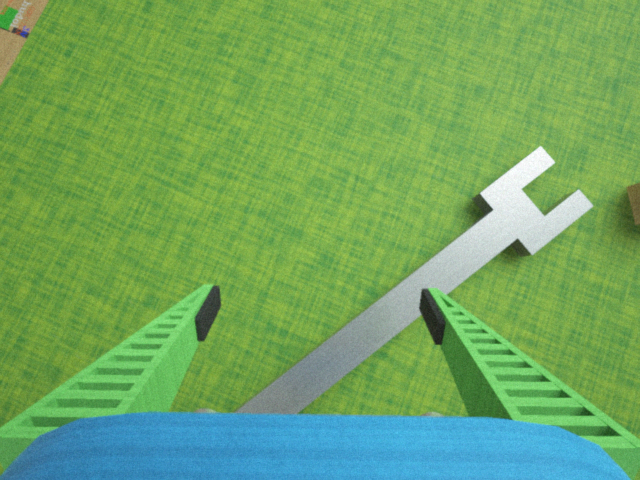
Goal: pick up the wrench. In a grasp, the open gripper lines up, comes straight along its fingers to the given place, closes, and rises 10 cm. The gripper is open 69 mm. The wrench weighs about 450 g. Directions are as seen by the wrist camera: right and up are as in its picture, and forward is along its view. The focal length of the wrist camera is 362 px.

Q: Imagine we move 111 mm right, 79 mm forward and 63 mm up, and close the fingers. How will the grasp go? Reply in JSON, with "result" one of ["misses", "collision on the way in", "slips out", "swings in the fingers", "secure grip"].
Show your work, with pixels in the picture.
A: Open fingertips: (455, 162) and (578, 164)
Their height above the table: 6 mm
Way in: clear.
The fingers overlap it by 8 mm from their tips.
Width at the pads: 26 mm
Once gripped, the pads press on it about 25° from head-on.
Weight: about 450 g
Center of mass: (416, 292)
That's more twist than the pads can resist.
Answer: {"result": "swings in the fingers"}

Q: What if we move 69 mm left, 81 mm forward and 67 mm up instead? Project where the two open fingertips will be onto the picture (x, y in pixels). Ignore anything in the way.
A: (138, 155) and (259, 157)

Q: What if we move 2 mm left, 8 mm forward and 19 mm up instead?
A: (221, 241) and (409, 244)

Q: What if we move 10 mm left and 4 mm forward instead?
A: (194, 293) and (388, 296)

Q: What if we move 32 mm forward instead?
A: (240, 284) and (399, 286)

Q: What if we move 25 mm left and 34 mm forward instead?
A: (185, 283) and (342, 285)

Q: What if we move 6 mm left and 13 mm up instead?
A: (202, 258) and (401, 261)

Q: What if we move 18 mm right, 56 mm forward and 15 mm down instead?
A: (287, 307) and (425, 309)

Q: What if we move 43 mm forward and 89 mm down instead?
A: (246, 472) and (394, 474)
